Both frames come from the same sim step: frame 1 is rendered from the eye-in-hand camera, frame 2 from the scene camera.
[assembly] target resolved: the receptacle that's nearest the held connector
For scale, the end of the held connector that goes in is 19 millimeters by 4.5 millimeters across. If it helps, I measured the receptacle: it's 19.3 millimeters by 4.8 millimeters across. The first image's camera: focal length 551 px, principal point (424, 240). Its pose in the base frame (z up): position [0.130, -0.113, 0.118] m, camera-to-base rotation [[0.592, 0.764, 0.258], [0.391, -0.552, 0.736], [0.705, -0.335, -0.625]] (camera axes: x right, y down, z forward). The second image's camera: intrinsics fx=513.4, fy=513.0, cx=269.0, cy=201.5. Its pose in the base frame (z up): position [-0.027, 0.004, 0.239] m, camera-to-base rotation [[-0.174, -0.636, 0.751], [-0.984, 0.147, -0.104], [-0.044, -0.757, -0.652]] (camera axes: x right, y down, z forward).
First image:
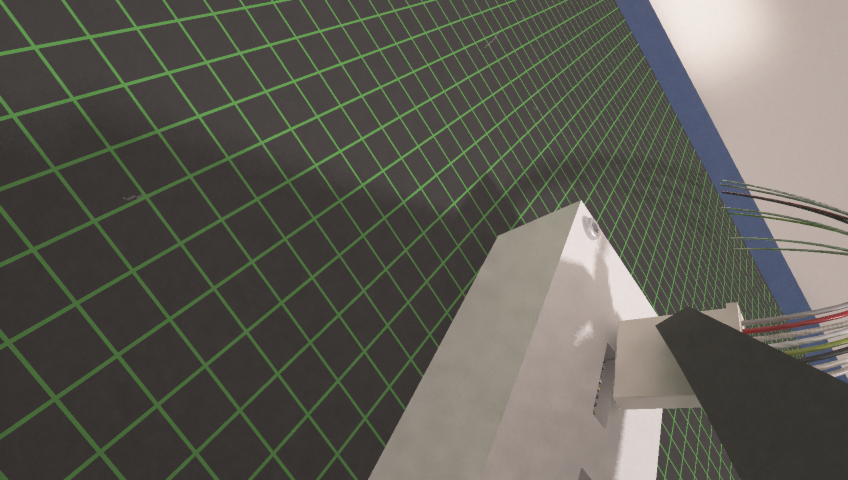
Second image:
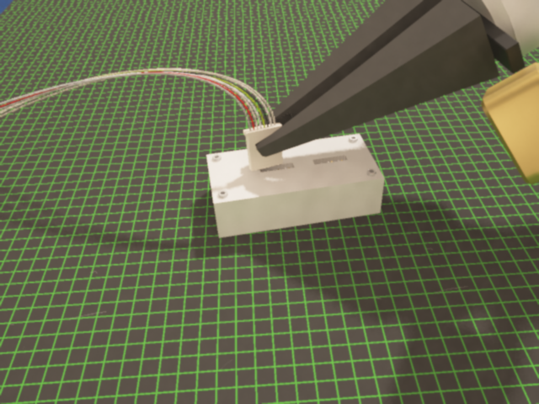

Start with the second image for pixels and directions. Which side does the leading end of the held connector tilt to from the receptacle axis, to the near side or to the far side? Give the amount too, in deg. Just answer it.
10° to the near side

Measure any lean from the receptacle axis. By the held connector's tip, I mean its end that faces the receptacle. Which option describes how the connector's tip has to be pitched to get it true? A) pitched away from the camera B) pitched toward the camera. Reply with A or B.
A

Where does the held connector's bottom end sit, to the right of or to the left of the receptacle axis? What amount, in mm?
5.8 mm left

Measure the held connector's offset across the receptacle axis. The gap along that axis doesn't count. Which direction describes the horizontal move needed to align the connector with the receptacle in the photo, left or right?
Right

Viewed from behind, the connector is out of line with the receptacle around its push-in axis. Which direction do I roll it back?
Clockwise

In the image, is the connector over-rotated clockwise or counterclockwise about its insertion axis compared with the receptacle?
counterclockwise

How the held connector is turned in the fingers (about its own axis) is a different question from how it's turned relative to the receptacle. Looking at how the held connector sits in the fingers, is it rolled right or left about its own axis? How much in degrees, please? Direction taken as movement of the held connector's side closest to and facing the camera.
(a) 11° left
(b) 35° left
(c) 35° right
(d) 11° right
d
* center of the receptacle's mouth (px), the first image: (606, 383)
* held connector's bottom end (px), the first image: (618, 363)
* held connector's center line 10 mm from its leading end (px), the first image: (669, 359)
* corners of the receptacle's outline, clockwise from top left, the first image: (607, 342), (618, 358), (605, 430), (592, 413)
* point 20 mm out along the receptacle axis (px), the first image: (709, 364)
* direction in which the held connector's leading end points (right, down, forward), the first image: [-0.80, 0.20, 0.57]
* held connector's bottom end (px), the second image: (266, 166)
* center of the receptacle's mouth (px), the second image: (276, 167)
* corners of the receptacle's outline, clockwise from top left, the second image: (259, 167), (292, 162), (294, 167), (260, 172)
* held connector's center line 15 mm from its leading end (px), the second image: (264, 141)
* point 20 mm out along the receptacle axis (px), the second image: (275, 137)
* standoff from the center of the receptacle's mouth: 1.5 mm
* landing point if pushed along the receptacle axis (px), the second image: (266, 168)
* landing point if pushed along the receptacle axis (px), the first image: (611, 364)

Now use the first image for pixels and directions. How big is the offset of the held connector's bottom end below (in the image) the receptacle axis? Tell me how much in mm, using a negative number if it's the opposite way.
-3.4

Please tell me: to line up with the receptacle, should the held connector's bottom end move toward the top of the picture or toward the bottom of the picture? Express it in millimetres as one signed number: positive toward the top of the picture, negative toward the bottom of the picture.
-3.4
